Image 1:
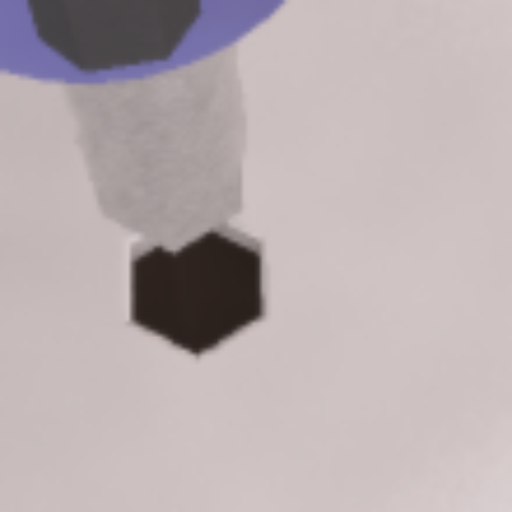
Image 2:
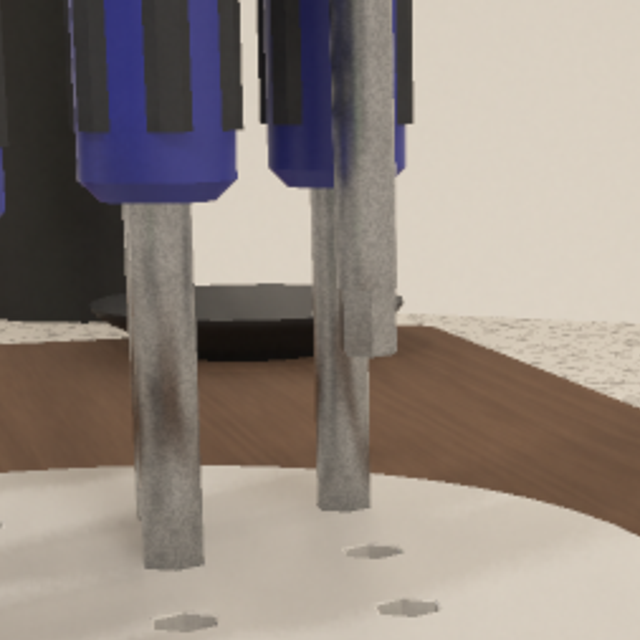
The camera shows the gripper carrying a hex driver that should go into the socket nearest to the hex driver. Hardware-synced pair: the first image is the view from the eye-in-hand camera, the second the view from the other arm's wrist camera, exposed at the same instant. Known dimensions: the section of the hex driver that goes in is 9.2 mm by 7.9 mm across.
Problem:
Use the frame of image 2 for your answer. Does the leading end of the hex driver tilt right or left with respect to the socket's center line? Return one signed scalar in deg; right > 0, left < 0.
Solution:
0

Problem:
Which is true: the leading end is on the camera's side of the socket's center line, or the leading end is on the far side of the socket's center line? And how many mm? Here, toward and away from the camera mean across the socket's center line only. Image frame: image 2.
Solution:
0 mm

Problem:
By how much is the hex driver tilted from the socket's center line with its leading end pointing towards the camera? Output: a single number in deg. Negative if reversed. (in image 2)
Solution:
0

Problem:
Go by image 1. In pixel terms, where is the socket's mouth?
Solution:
(195, 279)

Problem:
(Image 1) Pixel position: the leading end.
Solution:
(172, 174)

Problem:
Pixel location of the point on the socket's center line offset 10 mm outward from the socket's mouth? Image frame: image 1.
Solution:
(189, 247)

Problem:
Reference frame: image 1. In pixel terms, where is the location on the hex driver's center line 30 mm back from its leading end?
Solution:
(143, 43)

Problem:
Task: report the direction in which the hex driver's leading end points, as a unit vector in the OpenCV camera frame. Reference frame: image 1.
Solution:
[0.00, 0.32, 0.95]

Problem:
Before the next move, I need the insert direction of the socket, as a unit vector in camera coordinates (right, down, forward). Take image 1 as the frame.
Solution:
[-0.01, 0.32, 0.95]

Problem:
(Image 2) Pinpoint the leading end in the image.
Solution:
(368, 353)

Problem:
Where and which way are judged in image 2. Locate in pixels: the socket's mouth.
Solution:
(372, 550)

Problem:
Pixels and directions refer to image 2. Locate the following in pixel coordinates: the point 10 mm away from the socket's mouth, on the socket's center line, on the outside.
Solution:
(371, 487)

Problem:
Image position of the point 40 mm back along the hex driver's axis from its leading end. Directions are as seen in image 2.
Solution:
(362, 83)

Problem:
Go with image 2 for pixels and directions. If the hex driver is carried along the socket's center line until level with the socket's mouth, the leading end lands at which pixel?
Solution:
(371, 550)

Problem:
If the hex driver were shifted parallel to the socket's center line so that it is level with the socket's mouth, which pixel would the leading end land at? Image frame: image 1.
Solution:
(193, 281)
